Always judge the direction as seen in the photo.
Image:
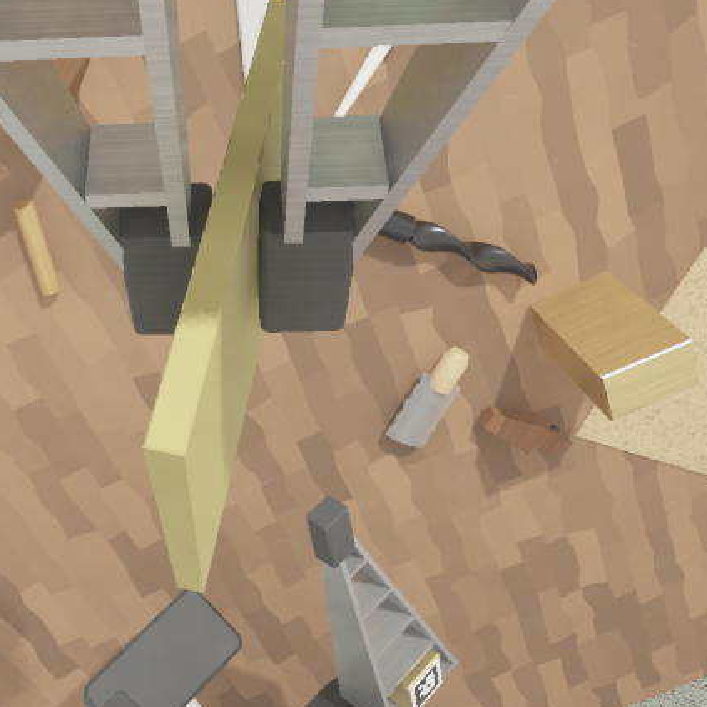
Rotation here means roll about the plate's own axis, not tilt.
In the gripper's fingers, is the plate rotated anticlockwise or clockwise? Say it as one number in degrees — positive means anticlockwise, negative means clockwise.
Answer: -13.3
